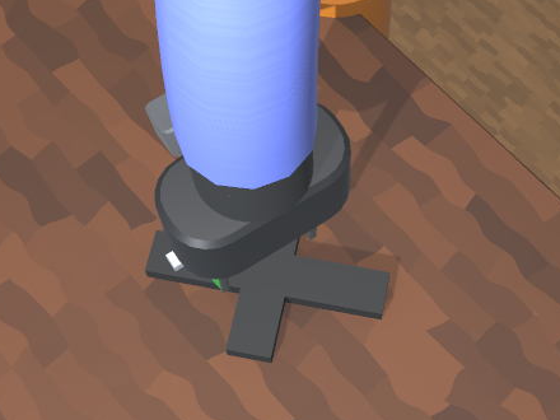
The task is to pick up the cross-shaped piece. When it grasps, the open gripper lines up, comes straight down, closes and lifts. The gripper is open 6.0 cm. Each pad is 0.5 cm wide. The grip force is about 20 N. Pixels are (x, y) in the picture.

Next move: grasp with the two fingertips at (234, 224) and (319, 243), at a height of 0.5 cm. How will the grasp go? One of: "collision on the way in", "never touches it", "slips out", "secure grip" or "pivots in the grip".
secure grip
